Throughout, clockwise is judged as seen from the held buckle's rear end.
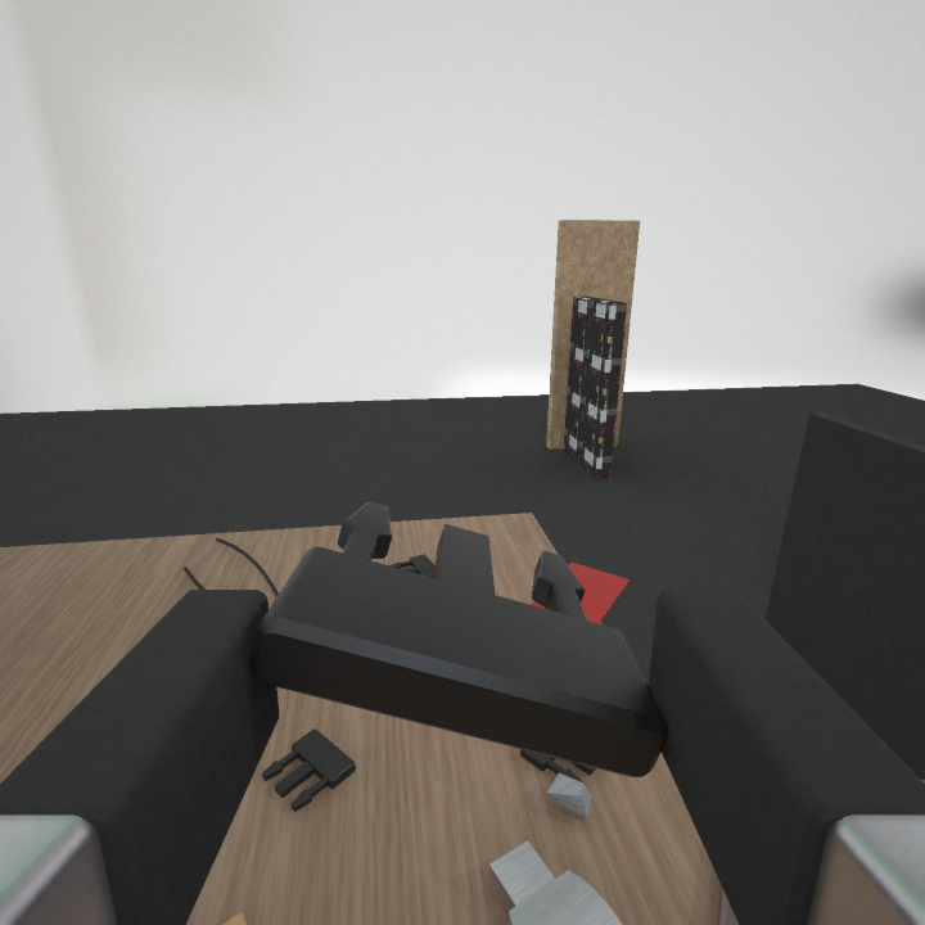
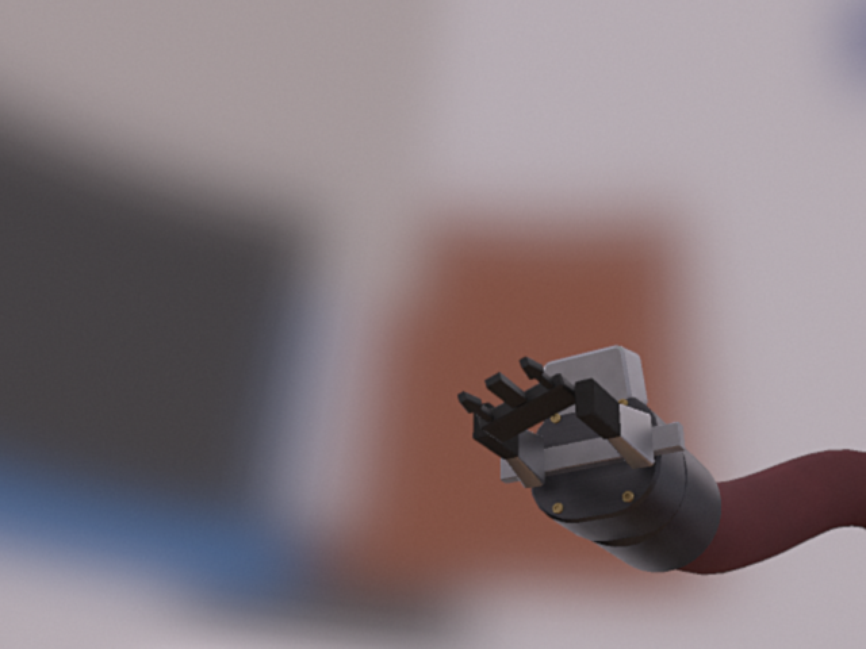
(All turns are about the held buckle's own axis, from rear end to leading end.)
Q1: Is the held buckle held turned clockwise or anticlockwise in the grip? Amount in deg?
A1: Clockwise, 16.9 deg
